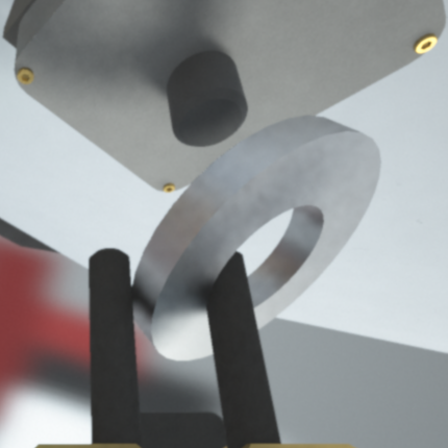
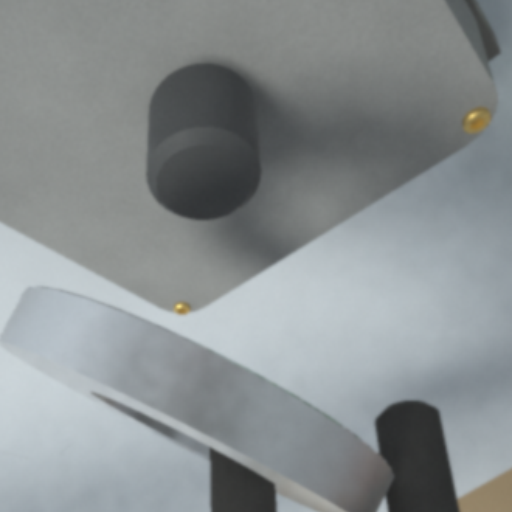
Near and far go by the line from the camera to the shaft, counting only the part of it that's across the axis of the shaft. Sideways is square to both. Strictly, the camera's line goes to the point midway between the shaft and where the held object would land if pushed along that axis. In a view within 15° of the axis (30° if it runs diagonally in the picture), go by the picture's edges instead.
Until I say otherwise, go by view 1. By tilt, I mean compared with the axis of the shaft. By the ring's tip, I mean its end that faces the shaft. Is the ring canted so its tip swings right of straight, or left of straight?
Left

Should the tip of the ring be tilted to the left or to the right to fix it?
The tip should be tilted to the right.

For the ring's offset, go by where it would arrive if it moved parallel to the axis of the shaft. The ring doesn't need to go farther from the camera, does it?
Yes, it does.

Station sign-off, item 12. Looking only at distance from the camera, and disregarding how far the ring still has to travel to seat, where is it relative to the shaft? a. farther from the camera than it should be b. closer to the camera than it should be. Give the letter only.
b

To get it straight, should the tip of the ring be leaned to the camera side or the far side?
Lean it 4° to the camera side.

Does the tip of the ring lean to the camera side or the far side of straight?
It leans to the far side, by 4°.
